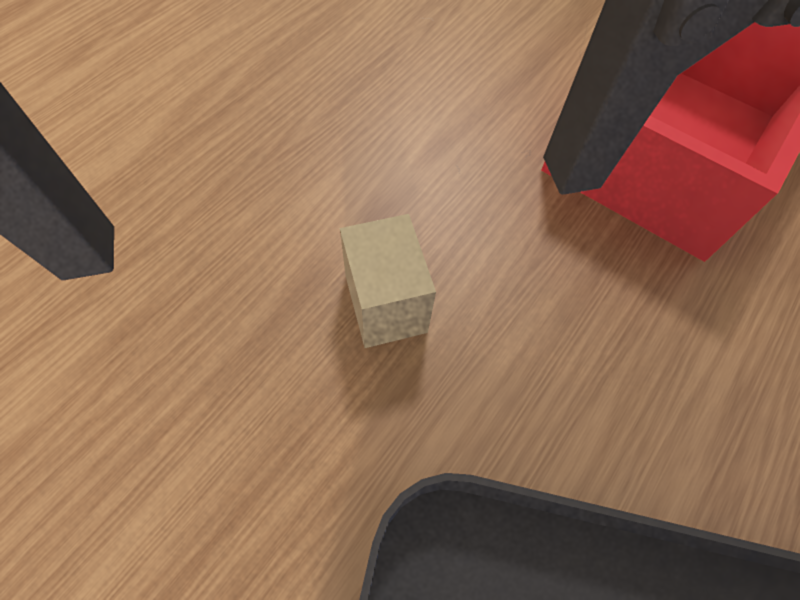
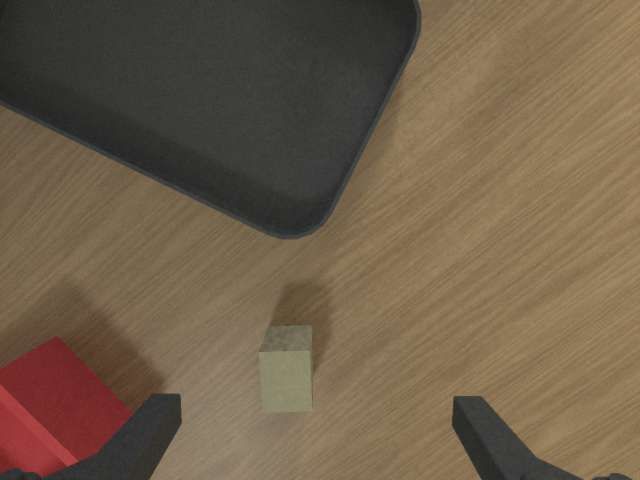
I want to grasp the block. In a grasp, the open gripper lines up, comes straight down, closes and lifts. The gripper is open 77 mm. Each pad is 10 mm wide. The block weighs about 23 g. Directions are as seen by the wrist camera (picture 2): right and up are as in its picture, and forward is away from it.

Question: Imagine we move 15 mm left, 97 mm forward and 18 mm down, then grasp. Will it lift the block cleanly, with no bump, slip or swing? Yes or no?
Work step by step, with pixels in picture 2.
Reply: Open fingertips: [219, 362] and [362, 363]
Their height above the table: 12 mm
Way in: clear.
The fingers overlap it by 20 mm from their tips.
Width at the pads: 24 mm
Once gripped, the pads press on it head-on.
Weight: about 23 g
Center of mass: [288, 366], 1 mm horizontally from the middle of where it's gripped
The pads can hold that.
Answer: Yes

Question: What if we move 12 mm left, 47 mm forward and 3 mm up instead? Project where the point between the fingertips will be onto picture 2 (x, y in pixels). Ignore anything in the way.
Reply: [287, 351]

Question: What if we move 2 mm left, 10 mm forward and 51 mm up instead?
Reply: [310, 231]

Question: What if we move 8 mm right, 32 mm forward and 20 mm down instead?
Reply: [340, 427]

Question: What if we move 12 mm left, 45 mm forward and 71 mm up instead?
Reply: [288, 182]

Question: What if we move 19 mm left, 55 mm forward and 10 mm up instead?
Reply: [274, 330]
